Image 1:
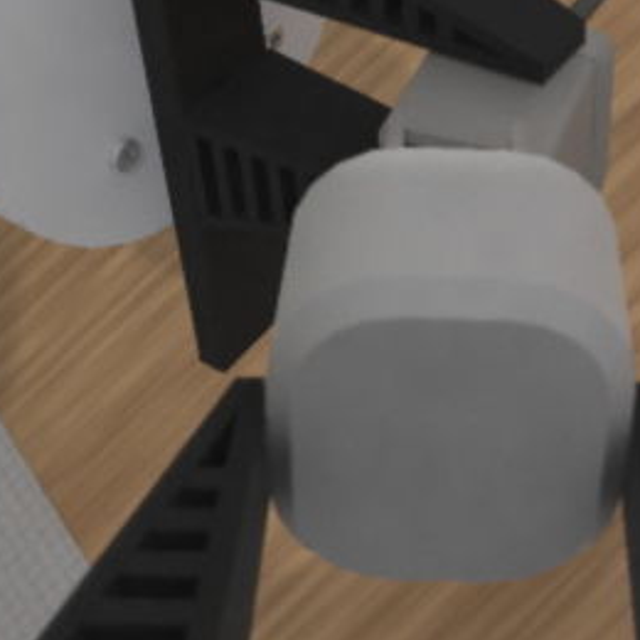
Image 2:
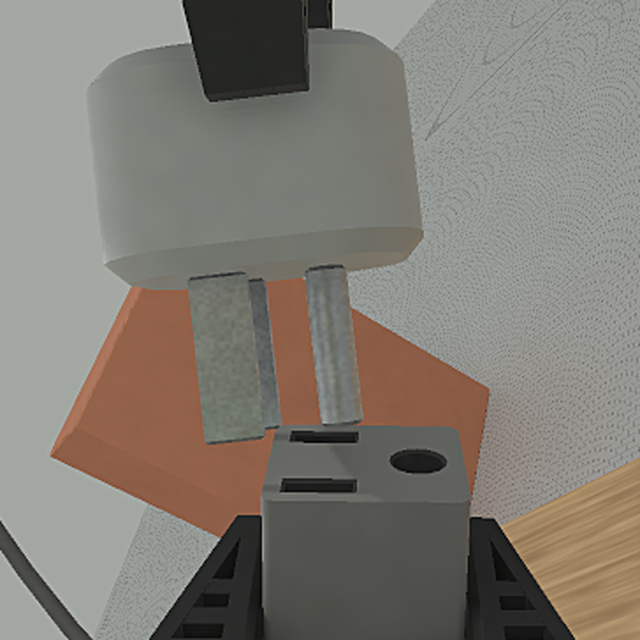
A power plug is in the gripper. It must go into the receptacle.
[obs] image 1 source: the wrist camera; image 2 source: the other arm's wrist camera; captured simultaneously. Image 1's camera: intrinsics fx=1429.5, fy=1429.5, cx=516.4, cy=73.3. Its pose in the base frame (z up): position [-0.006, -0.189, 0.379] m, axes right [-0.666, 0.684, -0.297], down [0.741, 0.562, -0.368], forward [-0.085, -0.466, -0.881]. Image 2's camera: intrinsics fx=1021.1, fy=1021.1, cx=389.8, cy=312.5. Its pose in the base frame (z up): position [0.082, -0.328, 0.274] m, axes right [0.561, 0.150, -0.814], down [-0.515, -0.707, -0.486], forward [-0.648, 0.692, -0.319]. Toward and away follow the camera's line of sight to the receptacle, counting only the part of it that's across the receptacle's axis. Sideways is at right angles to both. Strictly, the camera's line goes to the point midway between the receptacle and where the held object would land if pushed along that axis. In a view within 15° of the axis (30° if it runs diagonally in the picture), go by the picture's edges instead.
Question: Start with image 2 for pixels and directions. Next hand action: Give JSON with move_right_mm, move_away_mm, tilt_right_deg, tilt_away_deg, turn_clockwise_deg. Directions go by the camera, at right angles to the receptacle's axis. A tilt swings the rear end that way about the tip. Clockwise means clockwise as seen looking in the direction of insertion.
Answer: {"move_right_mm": 8.6, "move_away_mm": -0.5, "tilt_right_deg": 7, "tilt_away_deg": -19, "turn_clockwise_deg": -2}
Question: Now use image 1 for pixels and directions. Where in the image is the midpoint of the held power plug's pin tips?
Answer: (454, 179)
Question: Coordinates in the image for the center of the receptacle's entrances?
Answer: (464, 216)
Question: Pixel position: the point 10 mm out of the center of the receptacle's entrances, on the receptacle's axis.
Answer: (434, 276)
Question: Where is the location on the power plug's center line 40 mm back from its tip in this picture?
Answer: (448, 448)
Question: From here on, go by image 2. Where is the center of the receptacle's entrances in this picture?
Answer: (366, 460)
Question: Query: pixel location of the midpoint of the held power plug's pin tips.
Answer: (291, 431)
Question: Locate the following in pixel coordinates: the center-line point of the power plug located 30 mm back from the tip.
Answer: (261, 168)
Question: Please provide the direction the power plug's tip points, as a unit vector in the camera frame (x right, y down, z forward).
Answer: [0.11, 0.99, -0.03]
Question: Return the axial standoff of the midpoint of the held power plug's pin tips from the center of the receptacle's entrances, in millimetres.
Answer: 3.5 mm
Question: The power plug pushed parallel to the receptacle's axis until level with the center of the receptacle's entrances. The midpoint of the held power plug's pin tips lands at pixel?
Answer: (291, 458)
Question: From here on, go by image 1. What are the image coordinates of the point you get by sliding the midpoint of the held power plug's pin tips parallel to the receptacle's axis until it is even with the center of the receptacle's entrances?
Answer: (464, 159)
